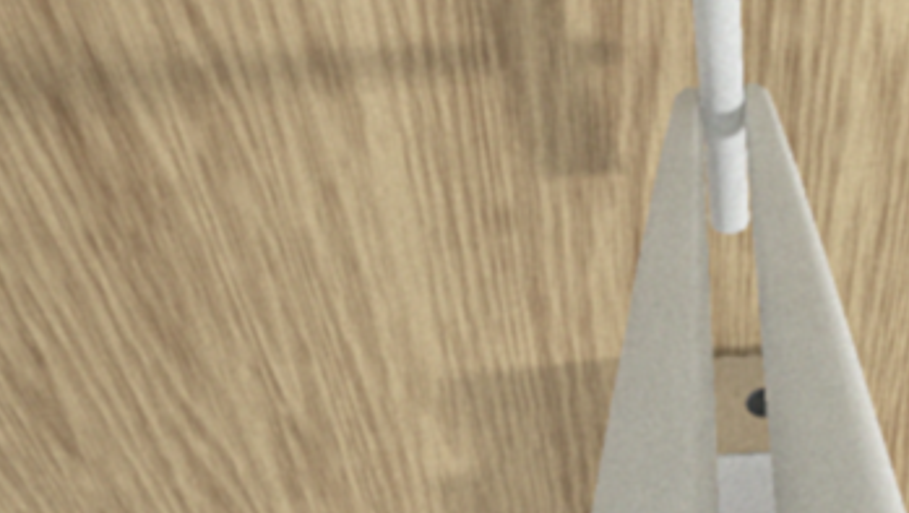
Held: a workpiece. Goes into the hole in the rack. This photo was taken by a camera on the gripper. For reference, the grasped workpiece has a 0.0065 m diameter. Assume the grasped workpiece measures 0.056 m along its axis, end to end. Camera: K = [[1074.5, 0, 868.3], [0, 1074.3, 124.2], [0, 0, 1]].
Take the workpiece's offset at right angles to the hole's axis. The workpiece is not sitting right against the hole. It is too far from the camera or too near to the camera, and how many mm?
Too far from the camera, by 2 mm.

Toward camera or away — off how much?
2 mm away from the camera.

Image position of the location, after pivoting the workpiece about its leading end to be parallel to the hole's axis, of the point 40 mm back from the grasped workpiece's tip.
(719, 19)

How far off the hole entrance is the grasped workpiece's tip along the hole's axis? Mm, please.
48 mm

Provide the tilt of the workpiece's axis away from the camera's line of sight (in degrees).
41°

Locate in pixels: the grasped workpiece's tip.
(729, 218)

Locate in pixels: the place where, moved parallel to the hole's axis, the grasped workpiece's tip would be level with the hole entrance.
(737, 397)

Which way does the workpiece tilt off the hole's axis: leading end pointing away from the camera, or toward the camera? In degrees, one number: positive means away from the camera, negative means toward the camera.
5

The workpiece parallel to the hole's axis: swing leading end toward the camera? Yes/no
Yes

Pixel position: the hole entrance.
(763, 402)

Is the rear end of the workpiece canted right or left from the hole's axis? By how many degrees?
0°

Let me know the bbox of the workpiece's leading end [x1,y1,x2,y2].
[710, 204, 748, 233]

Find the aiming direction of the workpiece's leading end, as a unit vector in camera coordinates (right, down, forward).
[-0.05, 0.72, 0.69]

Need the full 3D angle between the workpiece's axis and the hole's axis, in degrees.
5°
